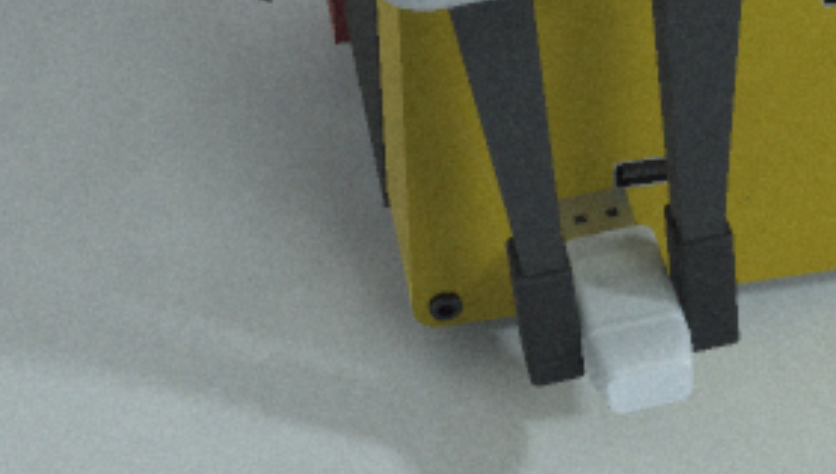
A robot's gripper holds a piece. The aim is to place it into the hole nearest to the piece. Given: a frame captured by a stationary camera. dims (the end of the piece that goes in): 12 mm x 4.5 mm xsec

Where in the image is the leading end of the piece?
(589, 202)
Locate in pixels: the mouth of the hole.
(653, 171)
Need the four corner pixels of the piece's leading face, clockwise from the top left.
(552, 199), (623, 184), (625, 204), (554, 219)
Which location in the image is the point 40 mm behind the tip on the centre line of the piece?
(649, 385)
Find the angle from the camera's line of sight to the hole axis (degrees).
45°
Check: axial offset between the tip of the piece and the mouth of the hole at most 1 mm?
yes
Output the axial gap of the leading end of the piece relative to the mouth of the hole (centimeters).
0.02 cm
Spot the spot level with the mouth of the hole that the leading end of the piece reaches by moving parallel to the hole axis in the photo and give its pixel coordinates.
(589, 201)
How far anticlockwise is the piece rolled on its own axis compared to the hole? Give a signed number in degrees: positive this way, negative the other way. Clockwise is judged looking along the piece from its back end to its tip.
6
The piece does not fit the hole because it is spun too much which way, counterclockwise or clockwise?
counterclockwise
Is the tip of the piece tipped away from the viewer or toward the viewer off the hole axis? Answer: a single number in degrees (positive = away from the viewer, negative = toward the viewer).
0
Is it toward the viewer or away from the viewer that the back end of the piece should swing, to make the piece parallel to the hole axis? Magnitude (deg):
0°
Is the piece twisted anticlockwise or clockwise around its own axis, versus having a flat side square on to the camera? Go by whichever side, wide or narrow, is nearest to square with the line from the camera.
clockwise
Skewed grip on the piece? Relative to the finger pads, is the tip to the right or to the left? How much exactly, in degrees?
0°
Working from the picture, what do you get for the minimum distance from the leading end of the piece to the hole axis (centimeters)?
1.17 cm
